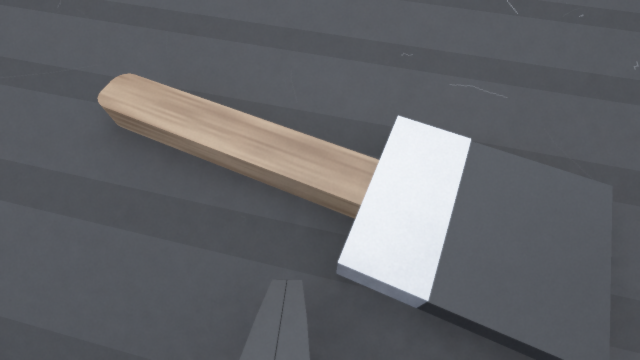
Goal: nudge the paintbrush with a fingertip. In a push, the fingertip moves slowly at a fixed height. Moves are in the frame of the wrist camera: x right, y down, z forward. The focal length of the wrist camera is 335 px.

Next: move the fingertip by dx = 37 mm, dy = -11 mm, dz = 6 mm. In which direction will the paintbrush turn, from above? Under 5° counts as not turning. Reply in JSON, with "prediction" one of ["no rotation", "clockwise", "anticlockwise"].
{"prediction": "anticlockwise"}

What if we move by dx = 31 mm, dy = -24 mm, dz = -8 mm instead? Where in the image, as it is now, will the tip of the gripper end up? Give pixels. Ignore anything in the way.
(405, 208)

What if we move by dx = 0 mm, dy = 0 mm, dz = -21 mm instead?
(279, 323)
